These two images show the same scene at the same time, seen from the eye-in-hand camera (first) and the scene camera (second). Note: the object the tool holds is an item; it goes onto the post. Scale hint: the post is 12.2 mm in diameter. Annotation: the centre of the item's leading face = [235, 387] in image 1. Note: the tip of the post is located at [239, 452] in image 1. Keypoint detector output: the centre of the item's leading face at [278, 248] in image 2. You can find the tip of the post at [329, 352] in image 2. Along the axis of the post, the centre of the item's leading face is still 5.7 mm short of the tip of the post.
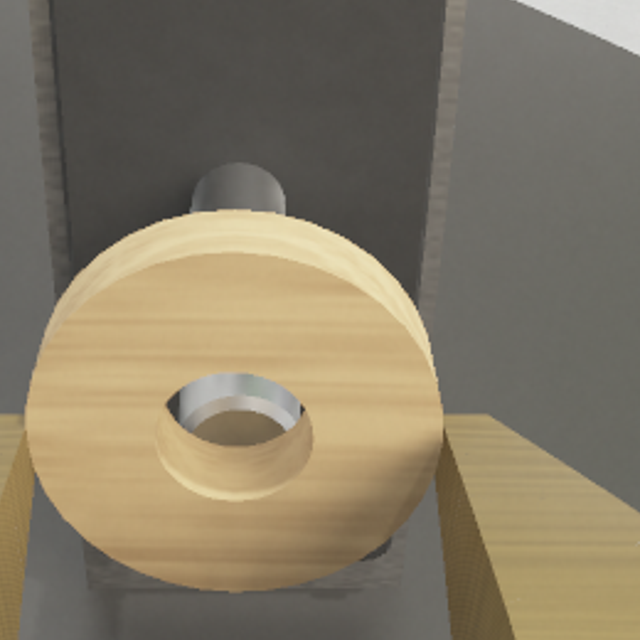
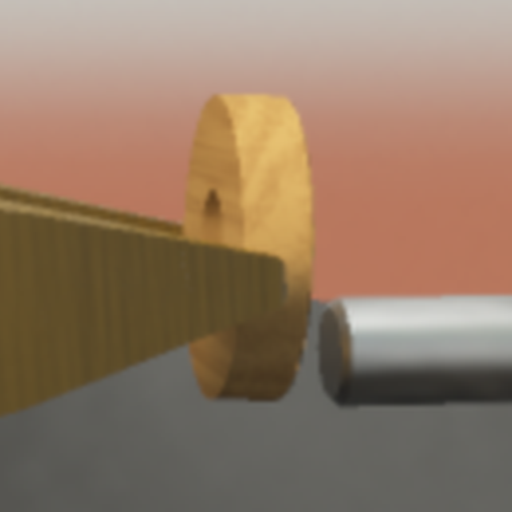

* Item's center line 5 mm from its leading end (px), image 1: [234, 420]
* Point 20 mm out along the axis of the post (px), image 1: [240, 601]
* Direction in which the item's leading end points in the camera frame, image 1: [0.02, -0.68, 0.73]
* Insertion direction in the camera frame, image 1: [0.00, -0.70, 0.71]
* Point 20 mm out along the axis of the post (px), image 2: [153, 356]
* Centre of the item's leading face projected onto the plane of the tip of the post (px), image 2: [329, 247]
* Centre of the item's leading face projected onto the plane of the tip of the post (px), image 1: [235, 350]
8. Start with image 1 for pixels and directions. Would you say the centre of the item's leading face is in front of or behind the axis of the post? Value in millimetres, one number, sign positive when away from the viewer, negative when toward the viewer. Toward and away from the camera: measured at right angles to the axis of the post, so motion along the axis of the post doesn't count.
-11.8
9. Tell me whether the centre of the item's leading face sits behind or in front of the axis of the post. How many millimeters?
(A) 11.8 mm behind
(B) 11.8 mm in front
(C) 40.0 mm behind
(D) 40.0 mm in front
B
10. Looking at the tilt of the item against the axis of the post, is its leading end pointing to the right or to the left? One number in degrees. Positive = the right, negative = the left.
1
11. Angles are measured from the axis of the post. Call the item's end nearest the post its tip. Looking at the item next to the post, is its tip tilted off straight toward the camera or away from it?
Its tip is tilted off away from the camera.
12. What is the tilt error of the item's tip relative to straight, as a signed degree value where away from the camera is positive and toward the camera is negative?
+2°
